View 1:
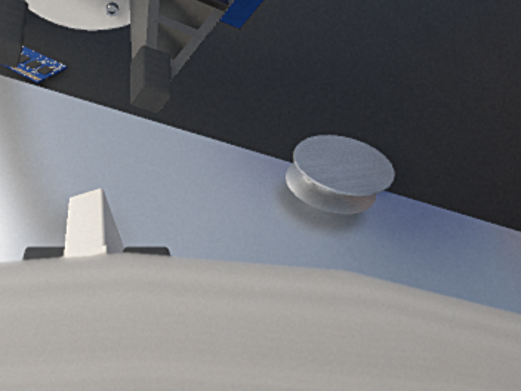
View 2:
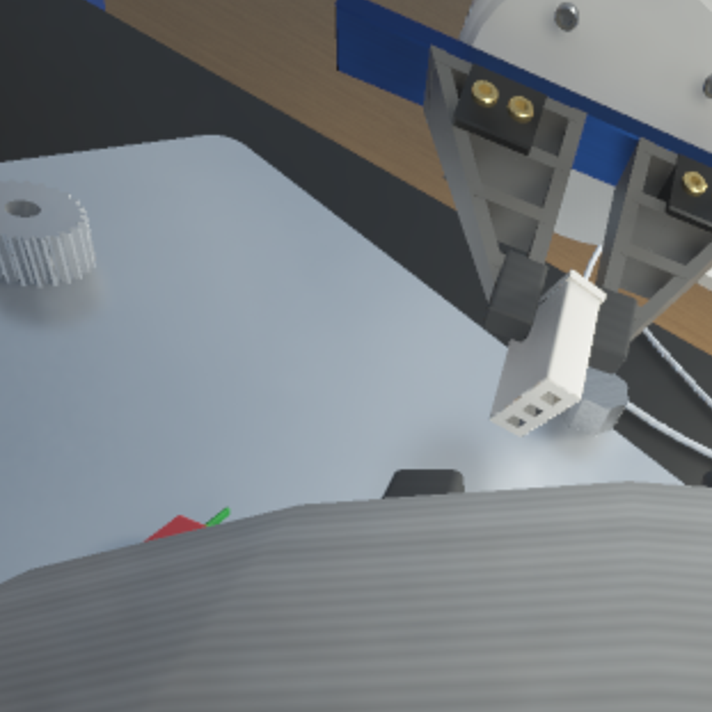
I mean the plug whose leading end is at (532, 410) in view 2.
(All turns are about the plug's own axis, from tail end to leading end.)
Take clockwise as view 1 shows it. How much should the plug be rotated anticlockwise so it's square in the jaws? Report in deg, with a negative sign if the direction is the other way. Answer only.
-19
